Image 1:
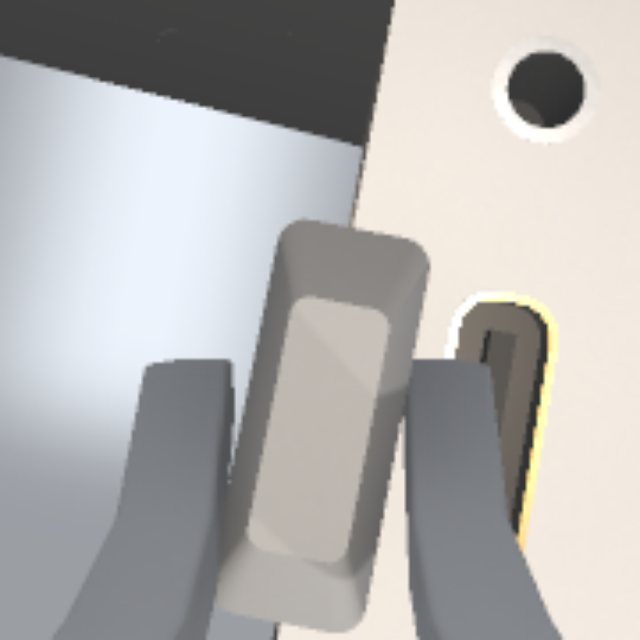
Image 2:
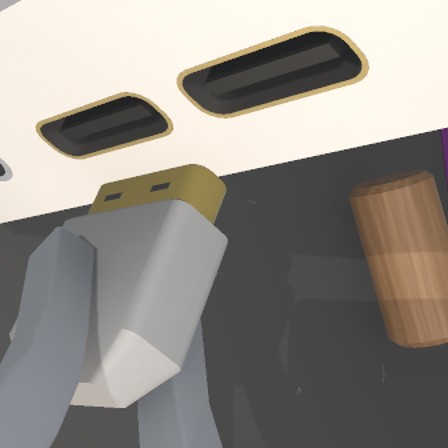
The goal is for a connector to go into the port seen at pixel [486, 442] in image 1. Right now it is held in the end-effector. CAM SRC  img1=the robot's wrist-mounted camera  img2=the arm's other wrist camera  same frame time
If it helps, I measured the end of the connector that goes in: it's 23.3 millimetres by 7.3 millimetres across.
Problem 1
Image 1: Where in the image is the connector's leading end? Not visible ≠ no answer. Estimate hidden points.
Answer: [327, 404]
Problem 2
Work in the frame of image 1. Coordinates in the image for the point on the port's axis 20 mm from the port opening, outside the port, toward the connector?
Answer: [508, 460]
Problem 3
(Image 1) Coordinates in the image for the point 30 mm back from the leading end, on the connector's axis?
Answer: [319, 425]
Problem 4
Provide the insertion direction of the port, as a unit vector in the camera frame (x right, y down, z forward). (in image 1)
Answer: [0.00, 0.14, 0.99]
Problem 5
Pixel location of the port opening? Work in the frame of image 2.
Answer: [100, 128]
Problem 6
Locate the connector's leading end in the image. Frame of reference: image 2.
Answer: [160, 187]
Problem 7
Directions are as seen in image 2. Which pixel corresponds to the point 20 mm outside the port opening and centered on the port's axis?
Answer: [40, 248]
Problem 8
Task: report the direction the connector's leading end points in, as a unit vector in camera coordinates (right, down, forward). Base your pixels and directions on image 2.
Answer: [0.36, -0.77, 0.53]
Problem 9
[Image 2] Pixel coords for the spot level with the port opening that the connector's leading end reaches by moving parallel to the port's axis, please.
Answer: [161, 185]
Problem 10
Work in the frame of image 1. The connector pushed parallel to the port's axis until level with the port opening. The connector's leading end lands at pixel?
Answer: [327, 404]
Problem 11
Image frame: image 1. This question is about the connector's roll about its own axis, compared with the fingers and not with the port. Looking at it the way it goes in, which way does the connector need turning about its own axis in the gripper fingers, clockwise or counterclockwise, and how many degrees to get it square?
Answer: 11° counterclockwise
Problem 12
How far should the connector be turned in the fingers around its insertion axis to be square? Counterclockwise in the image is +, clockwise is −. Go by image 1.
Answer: 11°
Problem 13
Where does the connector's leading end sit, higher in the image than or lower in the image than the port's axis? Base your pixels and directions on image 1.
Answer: higher
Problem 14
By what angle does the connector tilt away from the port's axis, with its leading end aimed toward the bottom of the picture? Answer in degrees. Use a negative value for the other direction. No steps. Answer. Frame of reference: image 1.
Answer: 0
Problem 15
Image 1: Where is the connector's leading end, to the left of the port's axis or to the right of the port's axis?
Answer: left
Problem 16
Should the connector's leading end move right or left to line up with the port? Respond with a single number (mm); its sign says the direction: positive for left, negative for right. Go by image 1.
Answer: -13.3
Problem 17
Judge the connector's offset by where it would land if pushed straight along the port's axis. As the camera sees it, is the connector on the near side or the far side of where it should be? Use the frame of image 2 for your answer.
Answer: the far side
